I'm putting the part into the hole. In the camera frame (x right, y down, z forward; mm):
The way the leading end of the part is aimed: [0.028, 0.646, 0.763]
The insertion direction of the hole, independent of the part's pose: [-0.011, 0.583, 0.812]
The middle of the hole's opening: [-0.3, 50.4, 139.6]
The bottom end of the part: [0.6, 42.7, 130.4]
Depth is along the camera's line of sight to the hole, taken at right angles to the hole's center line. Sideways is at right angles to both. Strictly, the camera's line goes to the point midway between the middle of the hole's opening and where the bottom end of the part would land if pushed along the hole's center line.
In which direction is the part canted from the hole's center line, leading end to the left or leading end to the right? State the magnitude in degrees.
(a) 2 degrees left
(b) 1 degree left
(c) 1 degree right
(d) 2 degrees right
d
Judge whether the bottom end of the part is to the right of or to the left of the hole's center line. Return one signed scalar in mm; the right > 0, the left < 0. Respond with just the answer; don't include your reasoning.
+0.7
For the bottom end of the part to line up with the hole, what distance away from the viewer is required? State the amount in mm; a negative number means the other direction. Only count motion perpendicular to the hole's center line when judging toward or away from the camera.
-0.9
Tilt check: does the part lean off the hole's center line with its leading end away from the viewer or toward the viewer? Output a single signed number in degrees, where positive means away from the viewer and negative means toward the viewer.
-4
